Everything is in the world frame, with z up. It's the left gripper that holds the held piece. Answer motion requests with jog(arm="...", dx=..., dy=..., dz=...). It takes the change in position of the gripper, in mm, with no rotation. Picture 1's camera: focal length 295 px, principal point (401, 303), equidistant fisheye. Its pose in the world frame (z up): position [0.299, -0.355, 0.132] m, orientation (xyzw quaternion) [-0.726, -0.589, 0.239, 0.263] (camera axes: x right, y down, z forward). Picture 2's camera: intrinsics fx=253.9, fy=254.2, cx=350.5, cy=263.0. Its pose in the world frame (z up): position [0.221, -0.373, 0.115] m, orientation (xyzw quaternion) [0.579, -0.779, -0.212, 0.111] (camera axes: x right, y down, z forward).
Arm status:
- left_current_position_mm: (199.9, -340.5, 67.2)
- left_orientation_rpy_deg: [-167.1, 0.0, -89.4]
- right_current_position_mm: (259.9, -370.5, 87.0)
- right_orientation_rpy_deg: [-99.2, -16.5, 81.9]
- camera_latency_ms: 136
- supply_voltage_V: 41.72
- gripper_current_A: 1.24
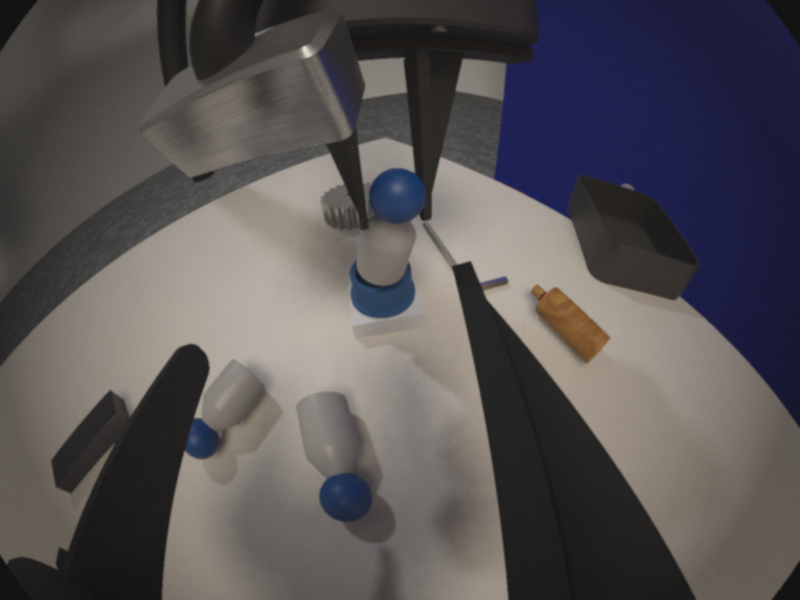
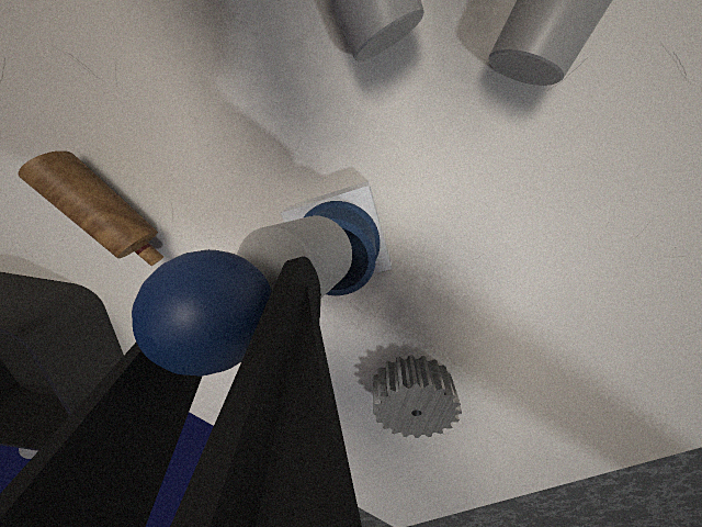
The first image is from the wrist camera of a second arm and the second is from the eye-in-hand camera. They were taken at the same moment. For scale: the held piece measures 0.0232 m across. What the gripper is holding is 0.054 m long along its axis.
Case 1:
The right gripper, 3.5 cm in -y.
jog(arm="right", dx=0.0, dy=-35.0, dz=0.0)
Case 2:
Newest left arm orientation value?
[-167.1, 0.0, -89.4]
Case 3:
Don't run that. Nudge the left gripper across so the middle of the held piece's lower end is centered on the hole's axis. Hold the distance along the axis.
jog(arm="left", dx=-8.8, dy=-0.1, dz=0.0)
